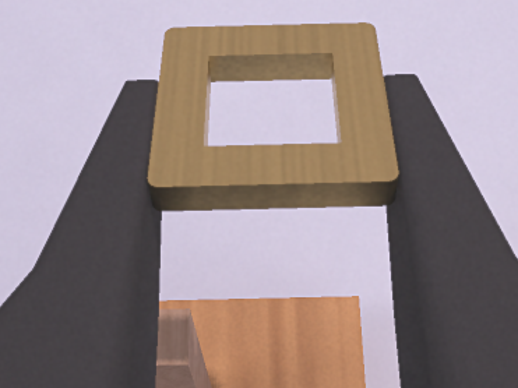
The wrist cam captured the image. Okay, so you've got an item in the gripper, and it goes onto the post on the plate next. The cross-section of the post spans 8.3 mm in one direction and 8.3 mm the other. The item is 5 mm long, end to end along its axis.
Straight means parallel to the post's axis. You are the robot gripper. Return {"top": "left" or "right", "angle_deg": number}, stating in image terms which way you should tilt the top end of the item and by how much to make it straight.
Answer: {"top": "left", "angle_deg": 2}

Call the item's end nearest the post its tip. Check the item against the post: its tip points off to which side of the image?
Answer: Left

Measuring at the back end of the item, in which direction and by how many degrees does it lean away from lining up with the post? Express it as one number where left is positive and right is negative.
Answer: -2°

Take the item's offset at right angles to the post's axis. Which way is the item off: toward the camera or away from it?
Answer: Away from the camera, 12.8 mm.

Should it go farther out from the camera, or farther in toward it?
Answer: Farther in toward the camera, 12.8 mm.

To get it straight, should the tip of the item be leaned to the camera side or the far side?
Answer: Lean it 14° to the far side.

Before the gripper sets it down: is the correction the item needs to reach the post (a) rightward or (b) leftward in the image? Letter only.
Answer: b

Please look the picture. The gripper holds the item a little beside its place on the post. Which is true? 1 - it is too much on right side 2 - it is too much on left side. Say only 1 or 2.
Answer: 1

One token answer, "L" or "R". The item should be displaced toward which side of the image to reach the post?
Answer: L
